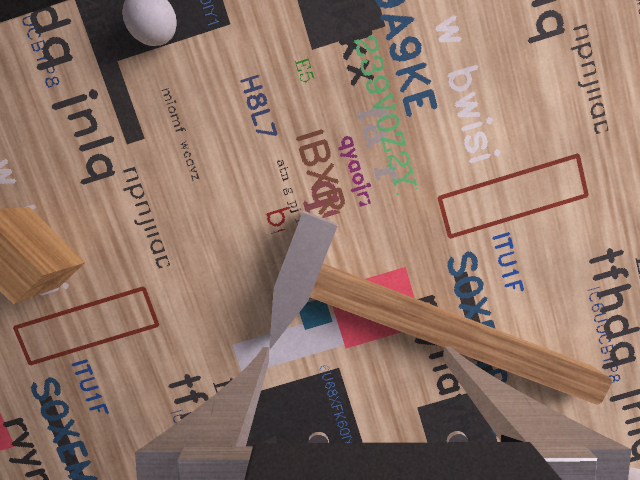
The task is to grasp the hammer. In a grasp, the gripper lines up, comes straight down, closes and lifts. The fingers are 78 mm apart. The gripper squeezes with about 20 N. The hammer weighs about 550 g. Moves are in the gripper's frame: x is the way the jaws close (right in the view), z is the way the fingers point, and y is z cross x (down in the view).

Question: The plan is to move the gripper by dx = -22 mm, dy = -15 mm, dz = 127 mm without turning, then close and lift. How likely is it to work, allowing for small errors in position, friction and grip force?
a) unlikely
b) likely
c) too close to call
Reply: b

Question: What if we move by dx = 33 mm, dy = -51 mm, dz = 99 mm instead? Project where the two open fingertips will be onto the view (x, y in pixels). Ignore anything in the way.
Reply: [334, 222] and [448, 222]

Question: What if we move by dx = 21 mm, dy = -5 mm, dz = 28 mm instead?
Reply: [315, 322] and [466, 321]

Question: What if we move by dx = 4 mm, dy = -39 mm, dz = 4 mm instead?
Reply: [277, 264] and [453, 264]

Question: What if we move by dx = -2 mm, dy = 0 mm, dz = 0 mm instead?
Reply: [264, 353] and [439, 352]

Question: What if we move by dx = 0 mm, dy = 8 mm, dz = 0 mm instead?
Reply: [269, 371] and [443, 370]

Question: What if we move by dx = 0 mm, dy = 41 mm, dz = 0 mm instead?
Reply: [270, 438] and [440, 437]

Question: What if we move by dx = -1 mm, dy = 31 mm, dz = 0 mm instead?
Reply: [267, 418] and [438, 417]

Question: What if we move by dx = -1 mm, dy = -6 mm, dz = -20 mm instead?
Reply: [258, 360] and [457, 359]
